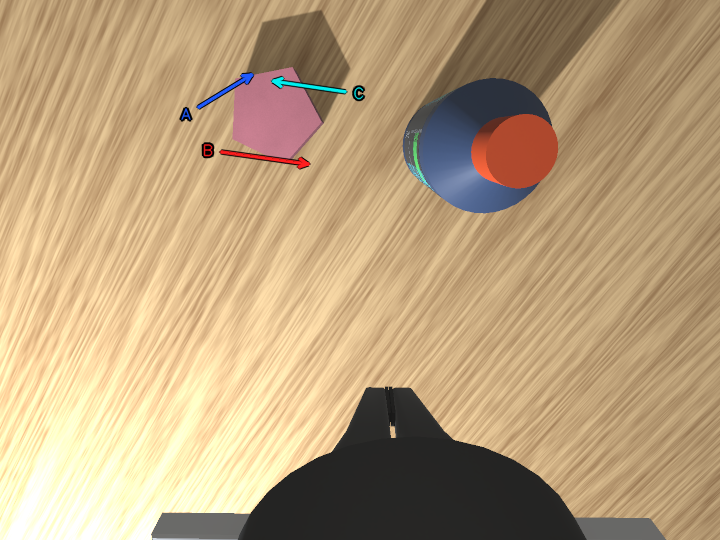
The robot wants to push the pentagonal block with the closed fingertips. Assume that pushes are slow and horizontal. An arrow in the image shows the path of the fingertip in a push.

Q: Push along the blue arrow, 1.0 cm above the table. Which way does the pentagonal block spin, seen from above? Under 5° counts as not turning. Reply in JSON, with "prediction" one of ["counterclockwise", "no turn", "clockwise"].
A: {"prediction": "clockwise"}
